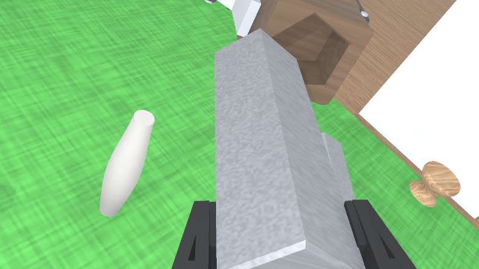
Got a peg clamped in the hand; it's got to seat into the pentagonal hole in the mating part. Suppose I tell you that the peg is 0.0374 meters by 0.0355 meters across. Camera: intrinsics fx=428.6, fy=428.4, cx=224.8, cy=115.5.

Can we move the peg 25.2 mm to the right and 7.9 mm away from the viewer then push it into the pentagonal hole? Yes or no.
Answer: No. Twist the peg 3 degrees anticlockwise, as seen from its tail end. Then make that move, and guide it straight in.
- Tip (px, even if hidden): [253, 66]
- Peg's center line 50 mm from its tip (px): [264, 133]
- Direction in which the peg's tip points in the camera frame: [-0.03, -0.59, 0.81]
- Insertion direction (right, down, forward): [-0.02, -0.59, 0.81]
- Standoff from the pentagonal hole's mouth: 10.5 mm
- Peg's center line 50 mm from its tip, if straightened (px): [263, 133]
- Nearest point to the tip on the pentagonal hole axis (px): [310, 66]
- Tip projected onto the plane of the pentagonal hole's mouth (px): [252, 55]
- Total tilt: 0 degrees
